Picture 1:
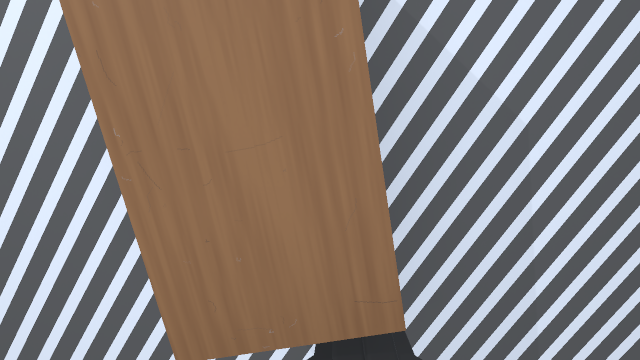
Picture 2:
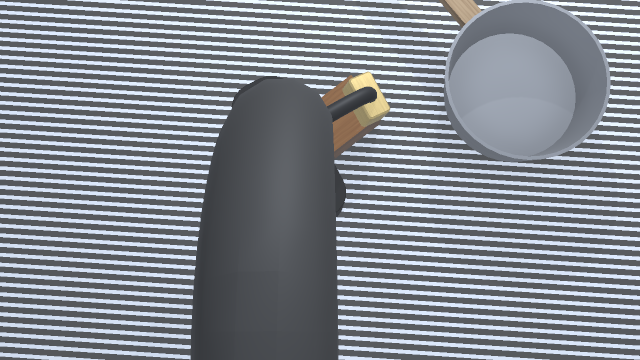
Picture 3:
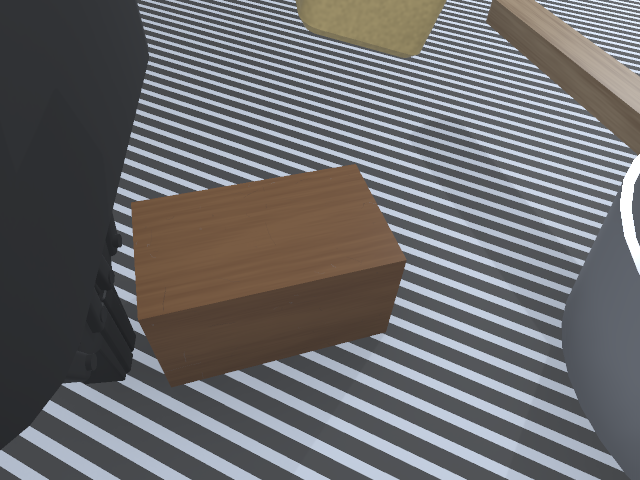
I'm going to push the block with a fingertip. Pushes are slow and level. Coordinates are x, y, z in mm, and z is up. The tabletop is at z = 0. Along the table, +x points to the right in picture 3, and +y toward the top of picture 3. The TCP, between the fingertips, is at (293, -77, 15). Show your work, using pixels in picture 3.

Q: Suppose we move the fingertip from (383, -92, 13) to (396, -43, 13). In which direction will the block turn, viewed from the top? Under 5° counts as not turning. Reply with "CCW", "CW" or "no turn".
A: Center of mass: (266, 271)
Path: (358, 401) to (384, 286)
Looking along the push, its line passes 46 mm right of the center of mass.
Pushing on the right turns it counterclockwise.
Answer: CCW
